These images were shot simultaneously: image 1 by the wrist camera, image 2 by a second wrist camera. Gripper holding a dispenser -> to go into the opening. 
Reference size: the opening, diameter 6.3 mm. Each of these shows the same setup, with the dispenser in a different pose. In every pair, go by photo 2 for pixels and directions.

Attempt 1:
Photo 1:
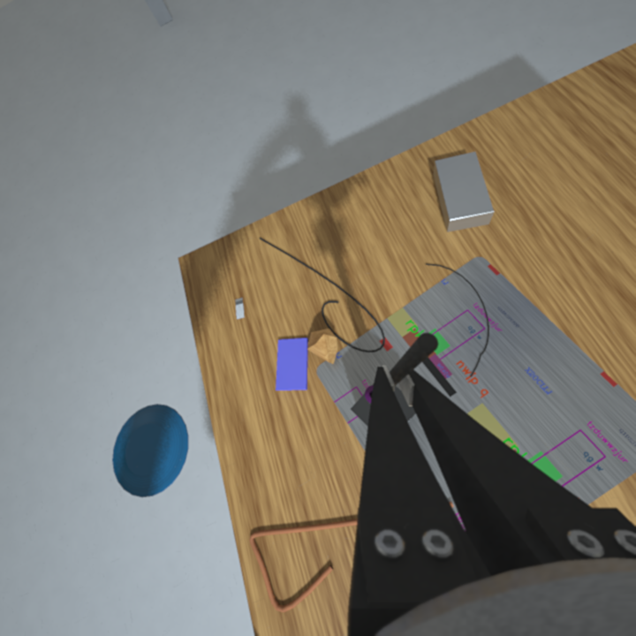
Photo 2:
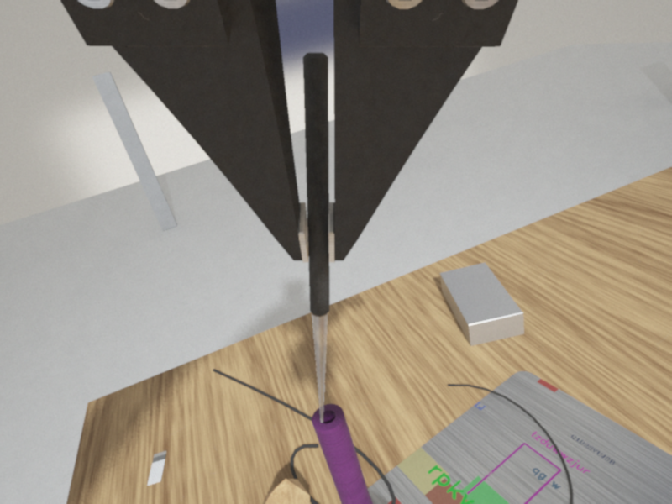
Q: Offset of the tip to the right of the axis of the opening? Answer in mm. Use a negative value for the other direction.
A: -2.6

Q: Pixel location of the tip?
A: (321,421)

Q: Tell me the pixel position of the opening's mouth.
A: (327,416)

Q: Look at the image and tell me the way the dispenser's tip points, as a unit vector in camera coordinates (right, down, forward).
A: [0.00, 0.90, 0.43]

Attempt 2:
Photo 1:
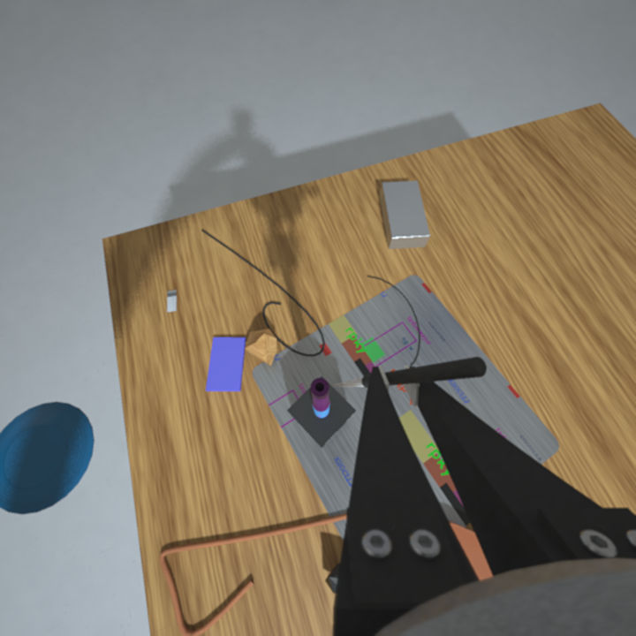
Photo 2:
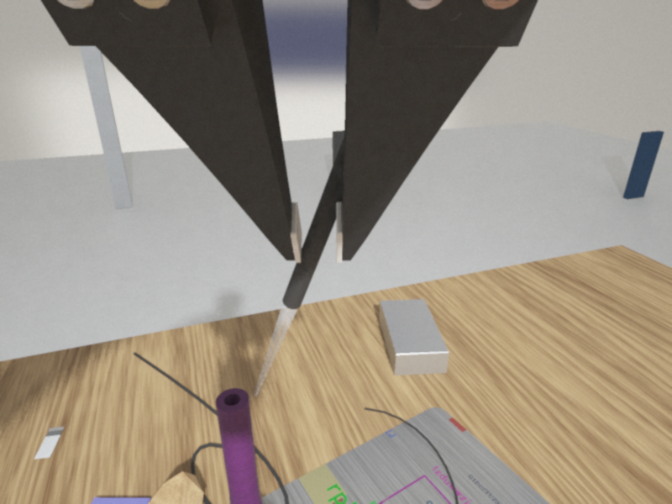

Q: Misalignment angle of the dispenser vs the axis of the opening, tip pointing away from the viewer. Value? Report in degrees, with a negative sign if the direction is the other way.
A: 13

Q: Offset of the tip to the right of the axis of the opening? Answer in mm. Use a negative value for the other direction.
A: 8.6

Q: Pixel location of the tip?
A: (255,395)

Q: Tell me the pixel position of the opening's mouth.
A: (232,399)

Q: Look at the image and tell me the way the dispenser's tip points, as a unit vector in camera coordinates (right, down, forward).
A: [-0.34, 0.79, 0.52]

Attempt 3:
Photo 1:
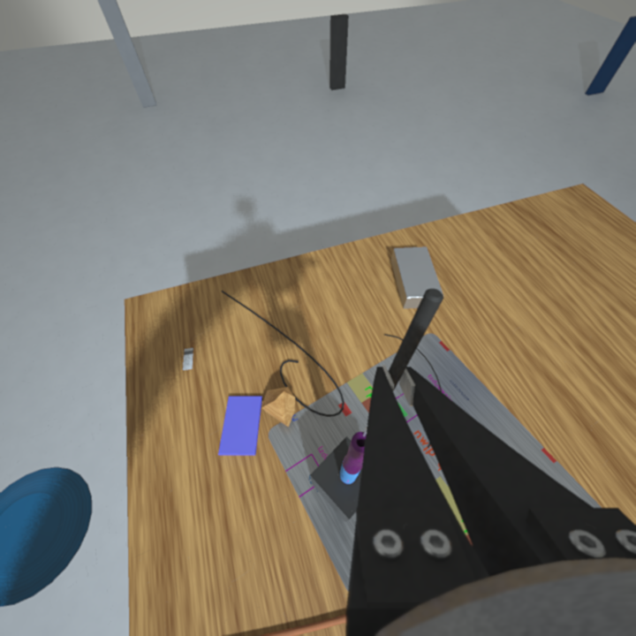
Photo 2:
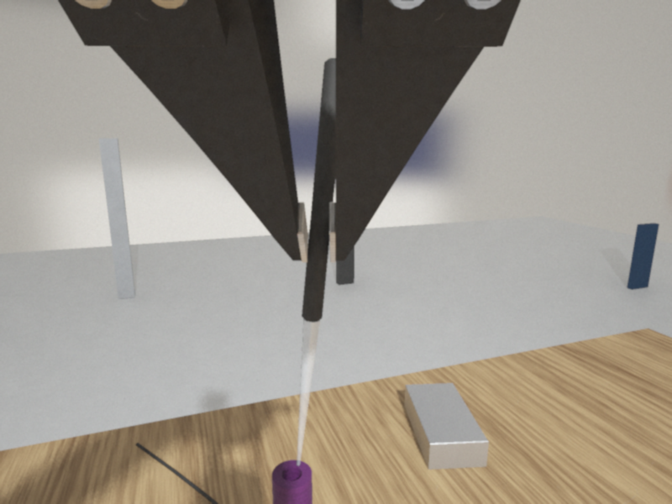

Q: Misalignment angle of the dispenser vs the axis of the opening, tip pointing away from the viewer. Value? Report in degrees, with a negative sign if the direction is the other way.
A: -6

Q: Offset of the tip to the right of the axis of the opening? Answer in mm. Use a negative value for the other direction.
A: 2.1

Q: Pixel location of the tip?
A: (298,464)

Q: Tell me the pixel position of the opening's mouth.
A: (291,473)

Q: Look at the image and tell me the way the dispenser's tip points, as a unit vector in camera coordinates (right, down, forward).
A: [-0.10, 0.99, 0.12]
